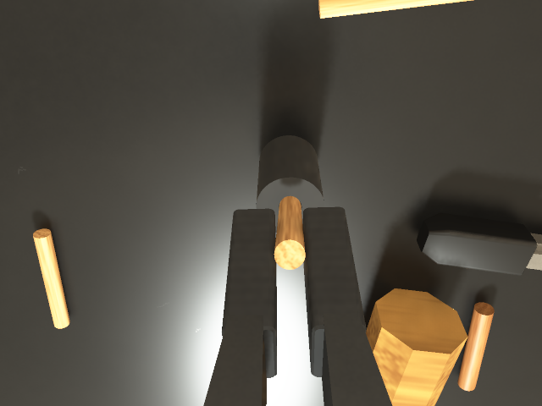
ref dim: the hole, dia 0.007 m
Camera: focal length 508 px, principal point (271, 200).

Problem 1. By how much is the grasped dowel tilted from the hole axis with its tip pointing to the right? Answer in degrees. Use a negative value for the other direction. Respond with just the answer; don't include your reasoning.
1
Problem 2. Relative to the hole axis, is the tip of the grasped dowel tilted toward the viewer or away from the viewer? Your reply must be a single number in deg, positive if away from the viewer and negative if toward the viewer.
20
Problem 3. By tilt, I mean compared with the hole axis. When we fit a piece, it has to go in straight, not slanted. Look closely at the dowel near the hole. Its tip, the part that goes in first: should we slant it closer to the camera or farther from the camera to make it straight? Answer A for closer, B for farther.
A
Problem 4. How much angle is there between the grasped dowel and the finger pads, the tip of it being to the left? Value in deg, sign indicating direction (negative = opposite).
-1
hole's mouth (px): (290, 207)
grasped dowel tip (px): (290, 206)
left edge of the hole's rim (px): (278, 207)
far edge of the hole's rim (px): (290, 216)
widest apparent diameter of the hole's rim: 23 px
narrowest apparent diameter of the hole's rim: 19 px
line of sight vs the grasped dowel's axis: 12°
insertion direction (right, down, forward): [0.01, -0.52, 0.86]
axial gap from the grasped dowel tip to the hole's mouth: 4.2 mm
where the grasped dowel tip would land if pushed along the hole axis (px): (289, 199)
